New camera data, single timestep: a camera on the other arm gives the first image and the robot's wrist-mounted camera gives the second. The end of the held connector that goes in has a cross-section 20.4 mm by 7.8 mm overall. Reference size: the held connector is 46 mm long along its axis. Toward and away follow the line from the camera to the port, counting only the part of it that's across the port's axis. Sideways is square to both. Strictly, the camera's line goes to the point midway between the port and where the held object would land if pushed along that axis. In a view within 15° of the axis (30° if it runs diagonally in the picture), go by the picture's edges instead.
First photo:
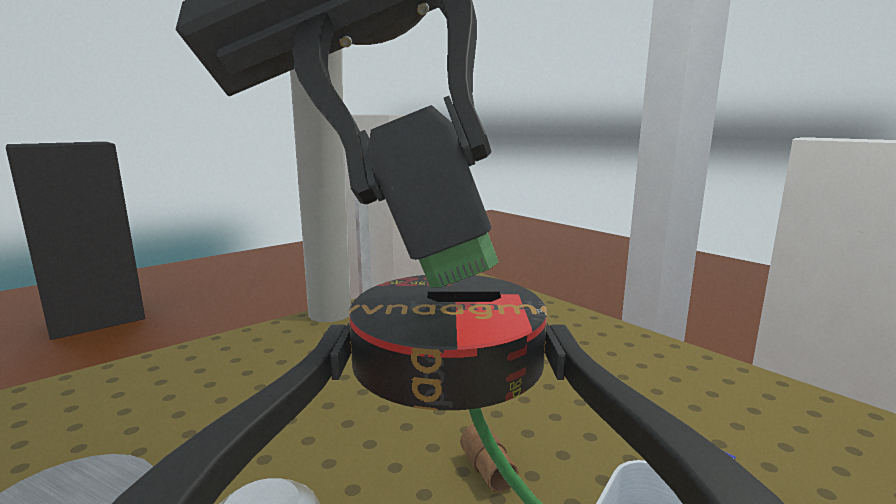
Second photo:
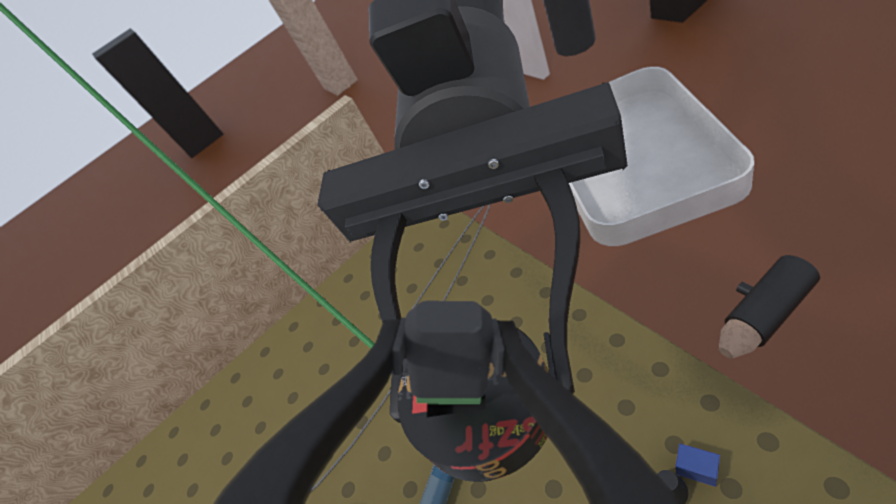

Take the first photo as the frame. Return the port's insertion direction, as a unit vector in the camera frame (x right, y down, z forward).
[0.00, 0.96, 0.27]

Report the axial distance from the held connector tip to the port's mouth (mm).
6.6 mm

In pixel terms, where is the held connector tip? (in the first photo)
(464, 274)

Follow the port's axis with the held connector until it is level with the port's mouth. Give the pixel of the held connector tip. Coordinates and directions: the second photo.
(455, 400)

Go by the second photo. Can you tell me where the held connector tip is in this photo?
(448, 392)

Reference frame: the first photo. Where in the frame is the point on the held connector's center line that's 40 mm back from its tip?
(410, 138)

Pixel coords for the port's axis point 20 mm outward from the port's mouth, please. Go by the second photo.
(432, 374)

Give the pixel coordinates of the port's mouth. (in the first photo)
(464, 296)

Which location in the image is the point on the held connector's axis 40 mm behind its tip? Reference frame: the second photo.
(448, 327)

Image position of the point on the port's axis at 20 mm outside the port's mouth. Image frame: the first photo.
(464, 228)

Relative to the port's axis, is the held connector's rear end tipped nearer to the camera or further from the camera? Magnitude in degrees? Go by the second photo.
Nearer, 14°

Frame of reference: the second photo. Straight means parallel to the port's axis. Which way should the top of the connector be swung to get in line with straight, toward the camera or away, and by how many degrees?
Away from the camera, 14°

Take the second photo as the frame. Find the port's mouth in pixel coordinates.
(455, 401)

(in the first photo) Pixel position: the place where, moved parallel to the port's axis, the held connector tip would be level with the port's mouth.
(464, 296)

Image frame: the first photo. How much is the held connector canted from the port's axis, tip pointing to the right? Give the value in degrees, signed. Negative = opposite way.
+21

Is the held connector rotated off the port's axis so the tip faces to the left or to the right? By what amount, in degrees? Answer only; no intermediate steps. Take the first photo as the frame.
Right, 21°
